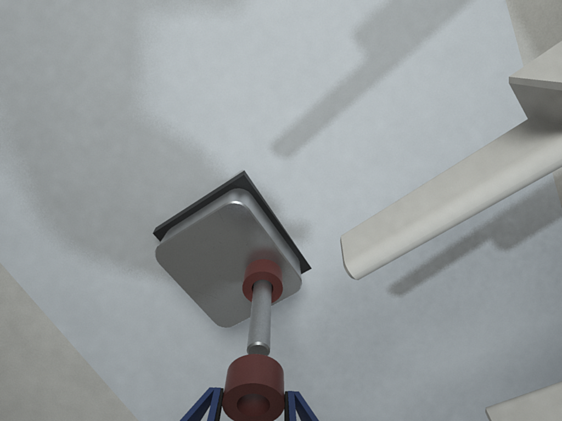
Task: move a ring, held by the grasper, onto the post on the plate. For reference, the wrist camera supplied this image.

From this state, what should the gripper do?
It's lined up and straight, so slide it straight on.
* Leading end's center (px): [255, 374]
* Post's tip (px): [258, 352]
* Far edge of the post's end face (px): [257, 359]
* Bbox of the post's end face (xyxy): [248, 344, 268, 359]
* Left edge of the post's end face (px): [248, 351]
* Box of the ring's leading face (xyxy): [227, 353, 283, 393]
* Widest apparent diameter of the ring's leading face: 57 px
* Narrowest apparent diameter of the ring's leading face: 40 px
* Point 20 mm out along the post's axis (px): [255, 401]
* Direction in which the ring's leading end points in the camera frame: [-0.01, -0.40, 0.92]
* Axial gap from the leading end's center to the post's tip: 10.0 mm
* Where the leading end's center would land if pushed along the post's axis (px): [257, 351]
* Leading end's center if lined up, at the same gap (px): [256, 374]
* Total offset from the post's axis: 0.5 mm
